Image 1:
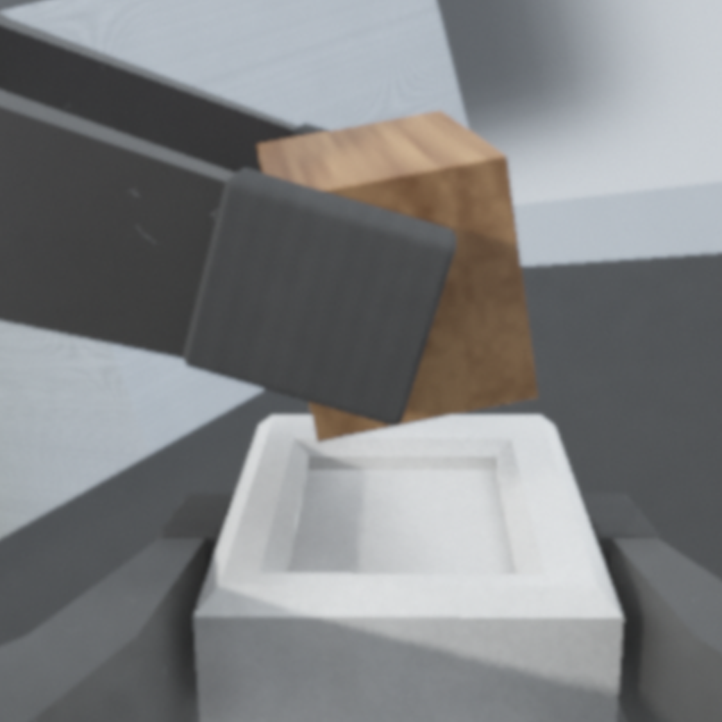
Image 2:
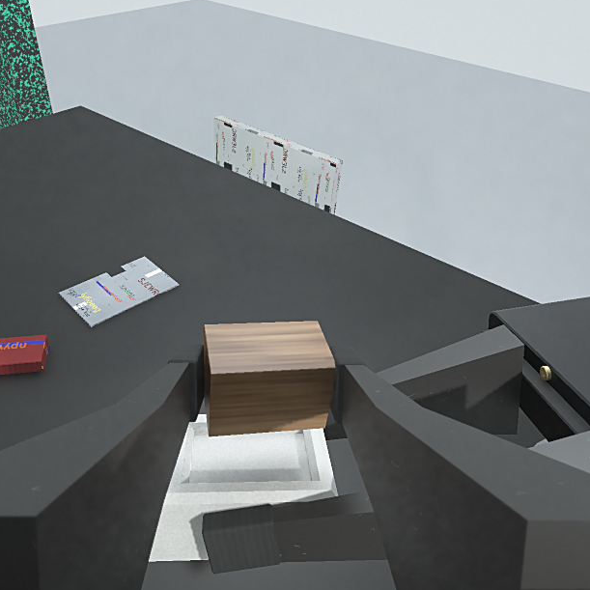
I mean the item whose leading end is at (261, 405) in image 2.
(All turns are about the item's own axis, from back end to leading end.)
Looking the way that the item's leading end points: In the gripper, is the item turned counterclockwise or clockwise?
counterclockwise

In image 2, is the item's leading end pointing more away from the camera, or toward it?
away
